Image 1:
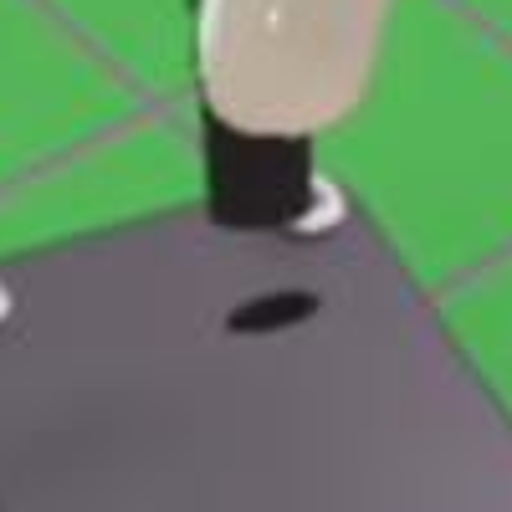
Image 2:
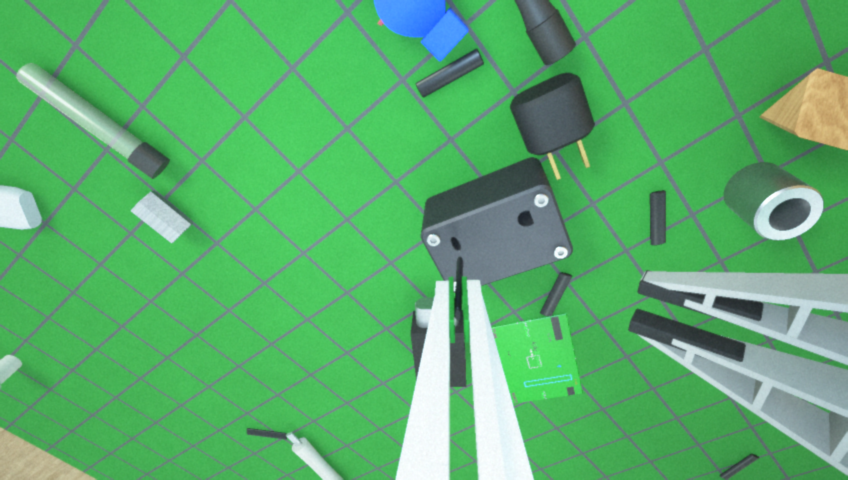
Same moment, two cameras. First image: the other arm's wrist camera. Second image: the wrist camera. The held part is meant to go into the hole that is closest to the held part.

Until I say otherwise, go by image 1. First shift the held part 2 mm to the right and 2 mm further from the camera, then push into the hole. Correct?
No. Swing the held part's back end 8 deg to the right, pivoting on its tip. Roll it 22 deg anticlockwise, as seen from its back end. Then make that move, and slide it straight in.
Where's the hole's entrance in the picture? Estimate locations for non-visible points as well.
[272, 310]
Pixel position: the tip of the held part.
[261, 219]
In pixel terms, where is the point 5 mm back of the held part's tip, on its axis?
[258, 164]
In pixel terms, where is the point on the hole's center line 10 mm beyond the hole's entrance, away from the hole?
[287, 211]
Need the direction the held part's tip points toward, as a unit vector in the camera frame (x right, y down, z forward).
[0.13, 0.61, 0.78]
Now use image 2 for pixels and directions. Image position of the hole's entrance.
[455, 244]
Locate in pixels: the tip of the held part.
[460, 262]
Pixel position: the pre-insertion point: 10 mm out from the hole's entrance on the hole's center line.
[455, 256]
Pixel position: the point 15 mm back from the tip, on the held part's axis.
[458, 287]
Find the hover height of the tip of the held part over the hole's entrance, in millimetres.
11 mm
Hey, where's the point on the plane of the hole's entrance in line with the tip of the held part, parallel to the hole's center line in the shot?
[459, 248]
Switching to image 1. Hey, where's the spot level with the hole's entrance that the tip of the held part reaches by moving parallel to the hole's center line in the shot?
[246, 328]
